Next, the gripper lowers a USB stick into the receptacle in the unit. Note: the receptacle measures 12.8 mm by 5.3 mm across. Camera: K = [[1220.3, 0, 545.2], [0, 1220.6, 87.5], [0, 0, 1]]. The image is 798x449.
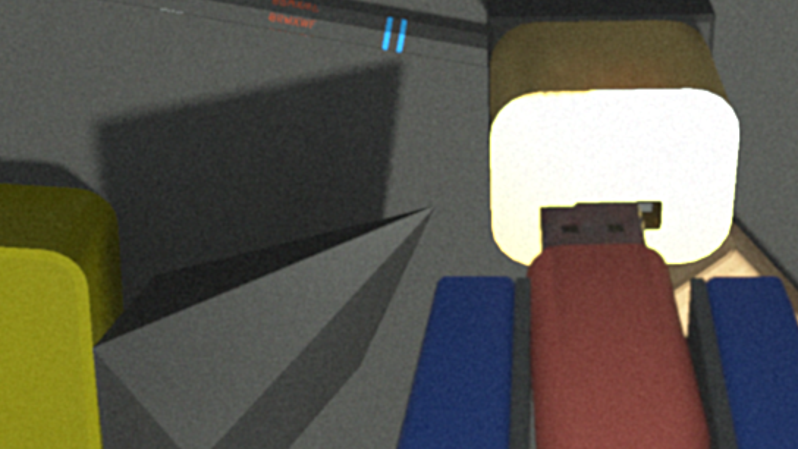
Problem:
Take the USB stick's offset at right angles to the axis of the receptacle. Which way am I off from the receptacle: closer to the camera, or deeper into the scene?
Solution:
Closer to the camera.
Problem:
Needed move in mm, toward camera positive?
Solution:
-14.4 mm
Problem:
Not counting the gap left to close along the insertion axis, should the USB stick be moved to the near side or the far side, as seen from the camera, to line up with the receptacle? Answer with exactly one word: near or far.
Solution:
far
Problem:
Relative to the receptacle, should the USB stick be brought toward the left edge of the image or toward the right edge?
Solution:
It should be brought toward the right edge.
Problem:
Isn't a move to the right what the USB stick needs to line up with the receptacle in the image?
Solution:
Yes
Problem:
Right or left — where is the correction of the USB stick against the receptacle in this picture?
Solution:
Right
